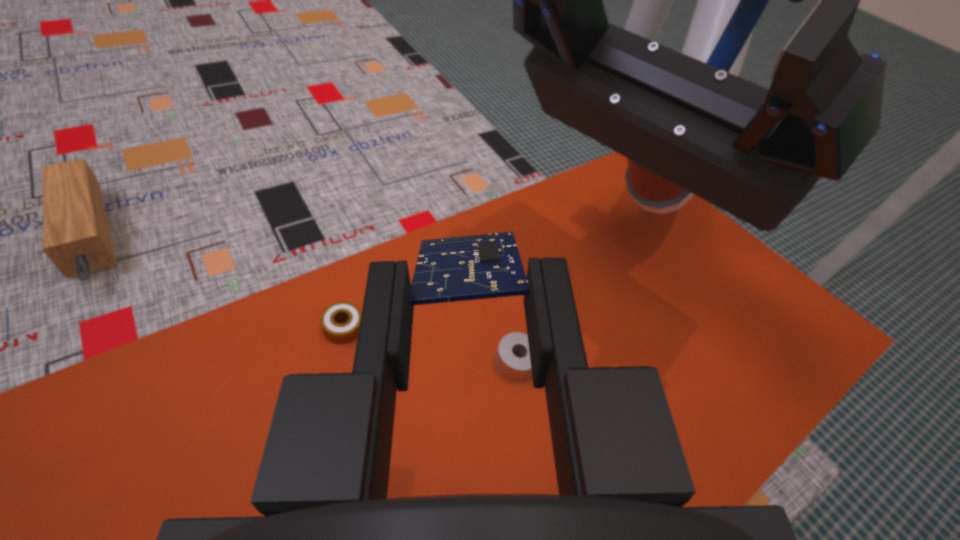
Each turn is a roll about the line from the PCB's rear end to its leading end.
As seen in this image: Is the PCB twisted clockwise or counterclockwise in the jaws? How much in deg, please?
Counterclockwise, 5 degrees
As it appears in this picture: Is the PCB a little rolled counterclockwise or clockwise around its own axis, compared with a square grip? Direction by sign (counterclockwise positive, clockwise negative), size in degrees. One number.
5
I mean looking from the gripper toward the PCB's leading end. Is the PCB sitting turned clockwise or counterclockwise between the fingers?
Counterclockwise
